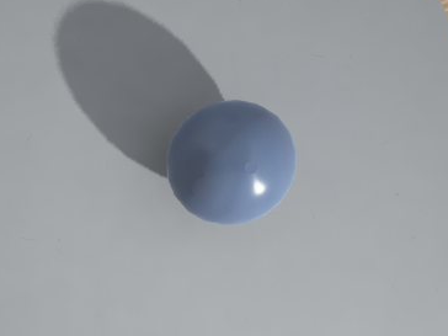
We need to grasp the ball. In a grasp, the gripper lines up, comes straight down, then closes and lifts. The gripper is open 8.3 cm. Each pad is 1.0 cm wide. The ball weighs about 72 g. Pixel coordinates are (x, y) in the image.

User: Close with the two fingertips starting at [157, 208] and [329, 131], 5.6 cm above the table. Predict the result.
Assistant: It slips out of the fingers as they lift.
